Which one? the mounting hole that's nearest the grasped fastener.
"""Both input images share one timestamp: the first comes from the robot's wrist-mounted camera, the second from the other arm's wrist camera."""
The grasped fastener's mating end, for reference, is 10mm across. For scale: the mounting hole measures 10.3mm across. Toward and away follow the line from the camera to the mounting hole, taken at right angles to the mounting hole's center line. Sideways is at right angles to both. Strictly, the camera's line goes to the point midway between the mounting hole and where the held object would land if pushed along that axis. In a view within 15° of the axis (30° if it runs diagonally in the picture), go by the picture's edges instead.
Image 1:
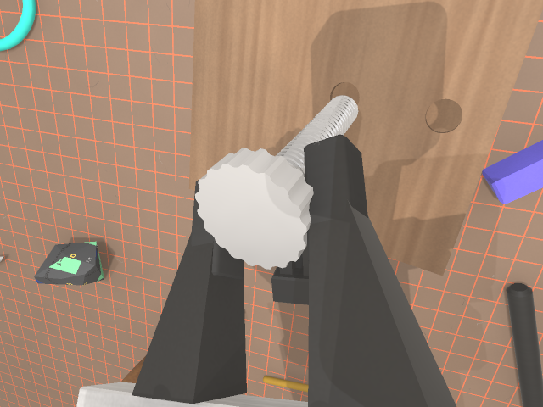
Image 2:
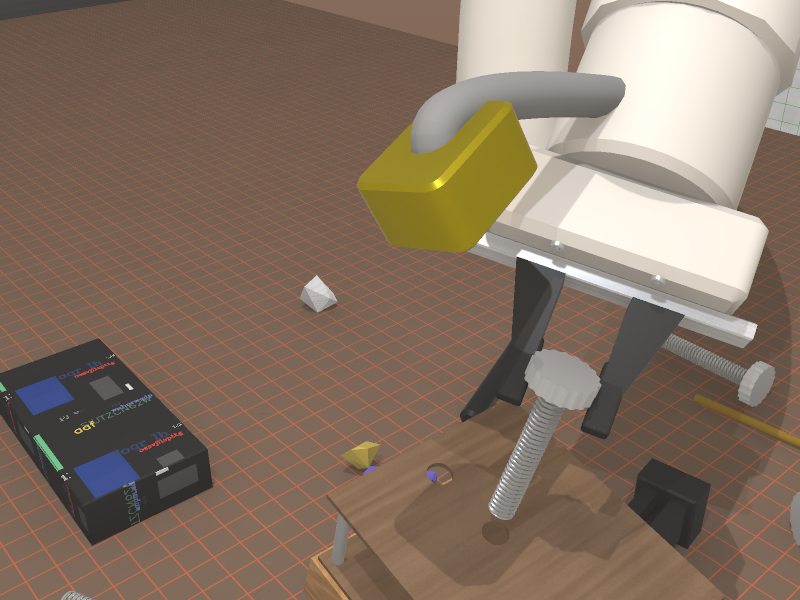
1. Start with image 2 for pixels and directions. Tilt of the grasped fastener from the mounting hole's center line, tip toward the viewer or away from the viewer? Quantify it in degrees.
toward, 13 deg
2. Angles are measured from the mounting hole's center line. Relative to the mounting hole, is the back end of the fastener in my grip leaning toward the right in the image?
Yes
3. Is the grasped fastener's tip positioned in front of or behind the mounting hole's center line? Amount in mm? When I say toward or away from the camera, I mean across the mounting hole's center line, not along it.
behind, 4 mm
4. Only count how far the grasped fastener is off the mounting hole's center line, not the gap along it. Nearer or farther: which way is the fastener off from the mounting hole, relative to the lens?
Farther
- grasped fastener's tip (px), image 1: [343, 109]
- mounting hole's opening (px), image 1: [344, 98]
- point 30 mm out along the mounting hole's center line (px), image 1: [311, 105]
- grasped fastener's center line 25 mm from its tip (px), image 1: [316, 141]
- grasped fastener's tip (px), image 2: [500, 510]
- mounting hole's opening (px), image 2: [495, 532]
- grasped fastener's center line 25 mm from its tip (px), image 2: [525, 458]
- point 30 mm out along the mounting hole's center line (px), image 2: [514, 480]
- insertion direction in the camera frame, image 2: [-0.13, 0.76, 0.63]
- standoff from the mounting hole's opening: 8 mm
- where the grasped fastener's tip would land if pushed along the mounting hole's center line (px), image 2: [496, 524]
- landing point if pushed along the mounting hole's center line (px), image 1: [350, 107]
